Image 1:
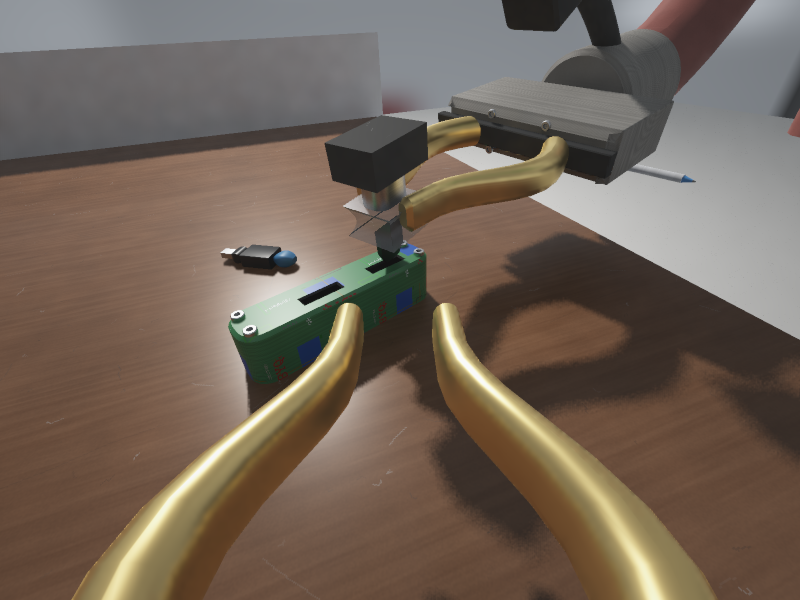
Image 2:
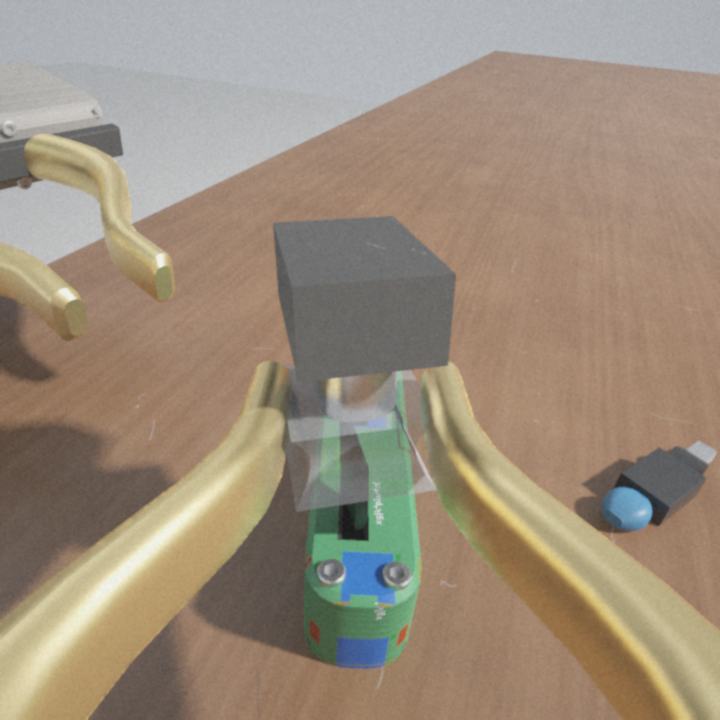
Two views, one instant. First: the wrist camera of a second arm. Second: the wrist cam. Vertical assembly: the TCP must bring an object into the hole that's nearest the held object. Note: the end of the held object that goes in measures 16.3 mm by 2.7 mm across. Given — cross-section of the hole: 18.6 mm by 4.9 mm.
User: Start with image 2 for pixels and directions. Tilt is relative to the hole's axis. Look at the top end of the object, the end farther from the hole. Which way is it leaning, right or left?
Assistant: Left
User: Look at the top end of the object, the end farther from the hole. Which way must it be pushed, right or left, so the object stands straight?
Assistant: Right
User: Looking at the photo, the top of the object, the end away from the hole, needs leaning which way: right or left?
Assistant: right
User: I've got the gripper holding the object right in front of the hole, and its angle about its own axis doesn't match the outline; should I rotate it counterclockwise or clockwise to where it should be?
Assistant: Rotate it 12° clockwise.
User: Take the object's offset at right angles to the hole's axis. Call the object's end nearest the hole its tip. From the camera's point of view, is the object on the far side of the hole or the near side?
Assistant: The near side
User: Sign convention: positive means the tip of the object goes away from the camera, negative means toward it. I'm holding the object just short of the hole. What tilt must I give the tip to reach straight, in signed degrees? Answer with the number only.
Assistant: 6
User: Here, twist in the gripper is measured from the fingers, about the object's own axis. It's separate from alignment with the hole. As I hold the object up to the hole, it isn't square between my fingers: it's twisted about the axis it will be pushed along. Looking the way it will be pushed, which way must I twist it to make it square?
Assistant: Clockwise
